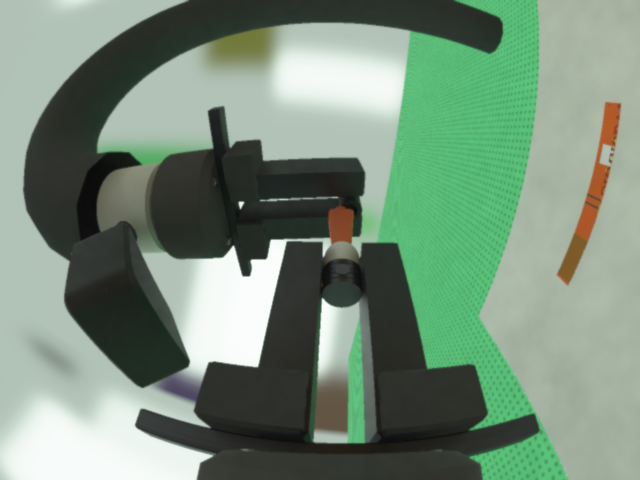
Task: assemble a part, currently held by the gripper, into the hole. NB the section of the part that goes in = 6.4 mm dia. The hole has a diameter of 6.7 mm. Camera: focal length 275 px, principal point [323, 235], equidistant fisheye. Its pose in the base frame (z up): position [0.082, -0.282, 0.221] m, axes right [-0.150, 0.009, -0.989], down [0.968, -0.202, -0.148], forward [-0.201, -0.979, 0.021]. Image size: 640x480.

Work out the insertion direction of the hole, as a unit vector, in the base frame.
[-0.73, -0.68, 0.10]

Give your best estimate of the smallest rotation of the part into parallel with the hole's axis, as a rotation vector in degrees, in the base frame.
[-1, 2, 0]

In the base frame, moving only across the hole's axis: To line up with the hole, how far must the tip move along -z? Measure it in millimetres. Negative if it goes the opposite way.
4.6

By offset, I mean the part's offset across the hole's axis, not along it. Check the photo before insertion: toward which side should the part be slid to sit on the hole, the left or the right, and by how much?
The right, 4.7 mm

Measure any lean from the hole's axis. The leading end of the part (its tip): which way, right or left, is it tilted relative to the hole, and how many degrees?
Right, 2°

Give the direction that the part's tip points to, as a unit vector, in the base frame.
[-0.74, -0.68, 0.06]
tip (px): [340, 211]
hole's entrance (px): [350, 210]
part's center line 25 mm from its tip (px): [341, 244]
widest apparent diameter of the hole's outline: 14 px
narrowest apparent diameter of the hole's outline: 12 px
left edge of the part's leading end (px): [334, 212]
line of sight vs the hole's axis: 31°

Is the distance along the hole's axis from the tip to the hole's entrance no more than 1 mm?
yes
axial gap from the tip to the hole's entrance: 0.3 mm
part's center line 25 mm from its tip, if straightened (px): [343, 243]
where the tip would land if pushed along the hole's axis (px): [340, 211]
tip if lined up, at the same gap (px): [350, 211]
